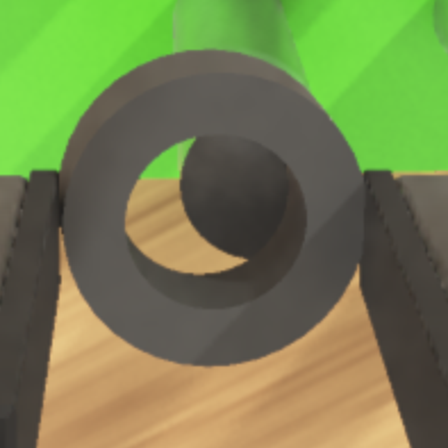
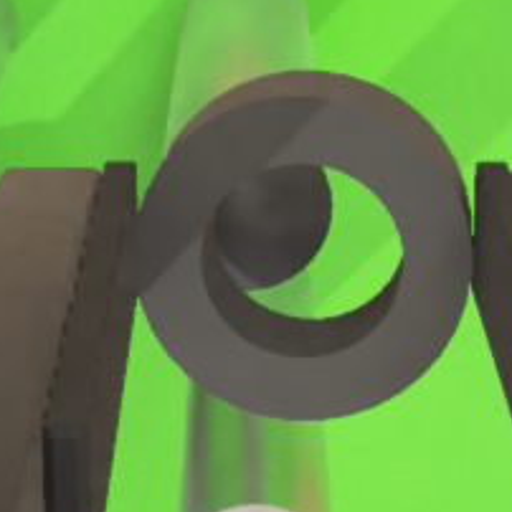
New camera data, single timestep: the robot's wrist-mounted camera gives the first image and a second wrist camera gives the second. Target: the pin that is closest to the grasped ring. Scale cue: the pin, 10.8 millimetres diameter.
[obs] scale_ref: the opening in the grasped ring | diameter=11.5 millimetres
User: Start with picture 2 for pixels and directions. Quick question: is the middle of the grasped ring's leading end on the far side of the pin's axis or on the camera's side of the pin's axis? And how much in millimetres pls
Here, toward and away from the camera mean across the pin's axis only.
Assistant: 0.5 mm to the far side
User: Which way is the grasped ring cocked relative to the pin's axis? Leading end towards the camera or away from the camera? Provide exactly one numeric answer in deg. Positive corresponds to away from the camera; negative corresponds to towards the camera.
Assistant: 1
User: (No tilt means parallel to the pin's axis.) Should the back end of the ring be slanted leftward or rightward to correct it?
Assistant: It should be slanted rightward.
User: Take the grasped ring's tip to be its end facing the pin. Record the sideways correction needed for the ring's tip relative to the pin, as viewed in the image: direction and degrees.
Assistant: Left, 6°
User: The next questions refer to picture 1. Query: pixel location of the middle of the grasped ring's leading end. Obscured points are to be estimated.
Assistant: x=202, y=191
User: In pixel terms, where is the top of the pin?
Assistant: x=259, y=184
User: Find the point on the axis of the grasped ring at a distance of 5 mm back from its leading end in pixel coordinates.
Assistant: x=212, y=213
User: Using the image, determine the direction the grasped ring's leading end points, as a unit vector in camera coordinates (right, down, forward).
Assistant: [-0.10, -0.31, 0.95]
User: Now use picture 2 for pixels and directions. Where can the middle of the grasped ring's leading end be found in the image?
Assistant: x=309, y=227
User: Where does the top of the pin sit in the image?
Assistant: x=244, y=207
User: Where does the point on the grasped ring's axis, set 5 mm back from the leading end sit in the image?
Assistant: x=303, y=251
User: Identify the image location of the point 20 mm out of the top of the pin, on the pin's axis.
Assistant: x=244, y=314
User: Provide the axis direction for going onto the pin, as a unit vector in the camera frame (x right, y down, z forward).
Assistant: [0.00, -0.30, 0.95]
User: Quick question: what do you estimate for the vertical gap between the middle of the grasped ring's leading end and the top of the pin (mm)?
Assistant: 3.0
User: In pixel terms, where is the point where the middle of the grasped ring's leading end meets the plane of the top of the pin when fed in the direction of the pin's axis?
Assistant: x=308, y=212
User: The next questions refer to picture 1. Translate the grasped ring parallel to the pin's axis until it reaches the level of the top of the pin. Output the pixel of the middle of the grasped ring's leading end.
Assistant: x=201, y=179
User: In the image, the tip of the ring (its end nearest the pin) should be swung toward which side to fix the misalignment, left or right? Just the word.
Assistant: right
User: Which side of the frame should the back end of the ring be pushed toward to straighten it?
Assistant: Left
